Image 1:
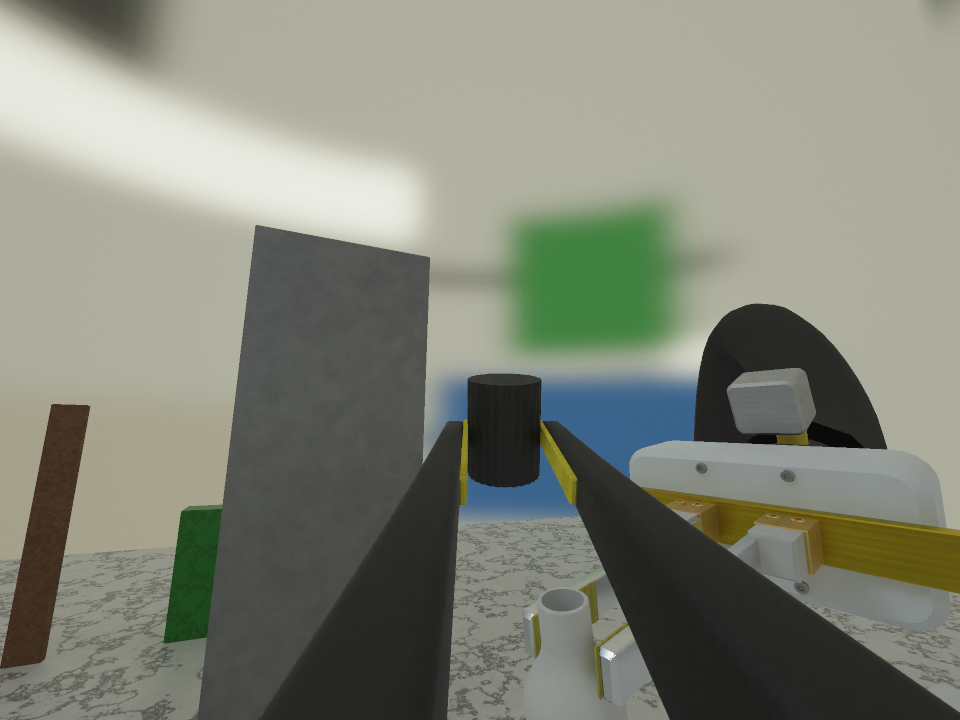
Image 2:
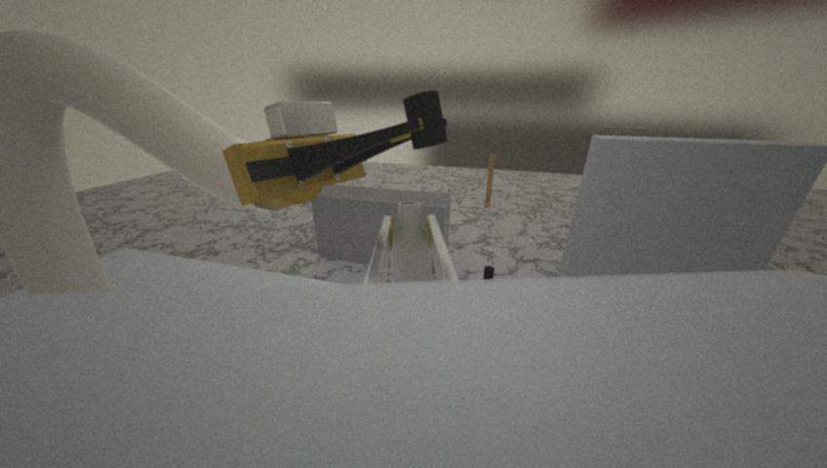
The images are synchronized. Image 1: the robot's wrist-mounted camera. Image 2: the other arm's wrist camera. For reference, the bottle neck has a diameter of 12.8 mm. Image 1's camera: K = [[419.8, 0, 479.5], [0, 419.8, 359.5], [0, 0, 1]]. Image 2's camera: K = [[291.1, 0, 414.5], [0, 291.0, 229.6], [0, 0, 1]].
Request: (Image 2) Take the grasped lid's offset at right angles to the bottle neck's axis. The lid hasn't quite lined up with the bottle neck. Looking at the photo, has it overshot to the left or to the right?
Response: It has overshot to the right.
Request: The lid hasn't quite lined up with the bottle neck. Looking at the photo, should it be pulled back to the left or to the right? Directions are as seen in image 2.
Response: It should be pulled back to the left.
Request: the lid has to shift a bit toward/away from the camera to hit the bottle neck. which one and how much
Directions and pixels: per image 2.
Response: toward, 4.0 mm
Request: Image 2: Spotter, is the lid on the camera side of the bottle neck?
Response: No
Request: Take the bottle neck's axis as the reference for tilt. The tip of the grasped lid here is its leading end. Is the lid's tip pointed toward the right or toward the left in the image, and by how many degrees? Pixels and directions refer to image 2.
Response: Toward the right, 11°
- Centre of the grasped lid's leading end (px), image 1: (503,472)
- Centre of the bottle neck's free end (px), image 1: (562,599)
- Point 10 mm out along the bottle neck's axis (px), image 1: (557,558)
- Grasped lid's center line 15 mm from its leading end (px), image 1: (504,418)
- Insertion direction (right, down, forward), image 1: [0.11, 0.99, -0.04]
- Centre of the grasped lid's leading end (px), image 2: (430,145)
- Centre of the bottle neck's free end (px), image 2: (409,203)
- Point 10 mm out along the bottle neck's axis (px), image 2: (408,185)
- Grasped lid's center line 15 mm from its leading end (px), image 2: (424,117)
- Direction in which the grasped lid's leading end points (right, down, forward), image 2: [0.22, 0.95, 0.22]
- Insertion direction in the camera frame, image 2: [0.02, 0.97, 0.24]
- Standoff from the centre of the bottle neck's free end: 30.9 mm
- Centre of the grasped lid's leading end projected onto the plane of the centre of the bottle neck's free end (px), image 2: (431,201)
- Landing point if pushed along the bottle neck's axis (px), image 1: (516,589)
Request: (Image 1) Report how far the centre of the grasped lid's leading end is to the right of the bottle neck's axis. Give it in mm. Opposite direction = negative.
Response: -11.4
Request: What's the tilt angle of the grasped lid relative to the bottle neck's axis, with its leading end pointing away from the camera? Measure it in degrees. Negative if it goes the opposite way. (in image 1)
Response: 9
